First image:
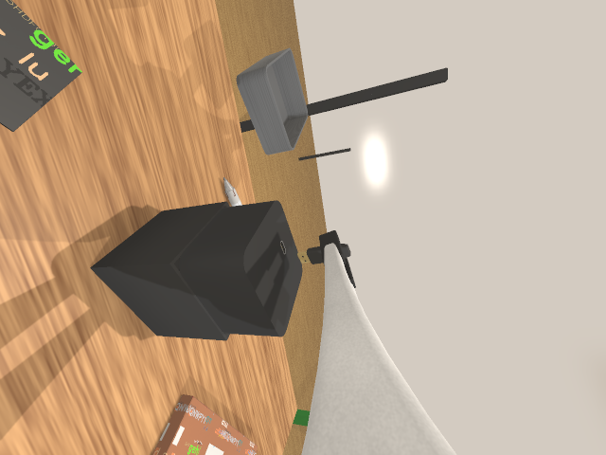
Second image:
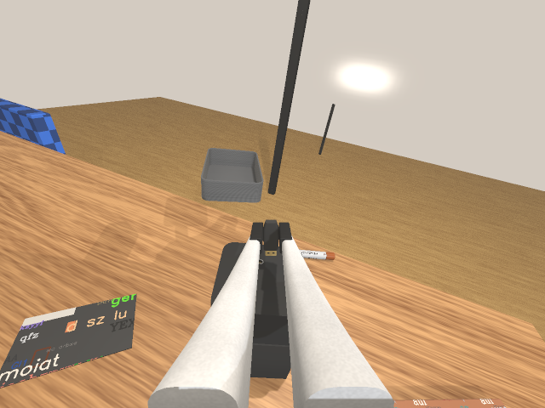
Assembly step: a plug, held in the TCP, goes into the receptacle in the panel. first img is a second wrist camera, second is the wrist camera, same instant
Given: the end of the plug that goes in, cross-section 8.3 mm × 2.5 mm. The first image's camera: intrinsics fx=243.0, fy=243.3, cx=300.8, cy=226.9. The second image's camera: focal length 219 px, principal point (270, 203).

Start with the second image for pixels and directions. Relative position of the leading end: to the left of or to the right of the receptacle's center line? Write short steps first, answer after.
Leading end at (270, 254), receptacle at (257, 261)
Gap along the axis ≈ 8.4 mm
Pushed straight in, it lands at (269, 262)
Its miss has a component of 12.3 px to the right
Scale that way ≈ 1.33 px/mm
Offset = 12.3 / 1.33 = 9.2 mm
Answer: Right
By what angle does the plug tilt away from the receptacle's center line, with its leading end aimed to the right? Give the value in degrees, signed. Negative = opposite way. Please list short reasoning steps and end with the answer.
Leading end at (270, 254)
30 mm back along its center line: (270, 223)
If it were straight, that would be at (277, 223)
The difference has a component of 6.4 px to the left
At about 1.52 px/mm, that's 6.4 / 1.52 = 4.2 mm
Its tail end leans asin(4.2 / 30) = 8° that way, so its leading end points to the right
Answer: 8
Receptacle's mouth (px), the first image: (283, 247)
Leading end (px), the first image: (299, 258)
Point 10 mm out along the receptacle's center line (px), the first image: (298, 246)
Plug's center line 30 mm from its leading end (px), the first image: (346, 250)
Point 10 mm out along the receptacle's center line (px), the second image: (258, 252)
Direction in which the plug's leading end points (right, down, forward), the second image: [0.00, 0.83, 0.56]
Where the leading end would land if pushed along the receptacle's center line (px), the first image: (287, 258)
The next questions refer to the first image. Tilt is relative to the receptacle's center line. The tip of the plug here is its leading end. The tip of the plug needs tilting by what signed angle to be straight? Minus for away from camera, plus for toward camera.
+6°
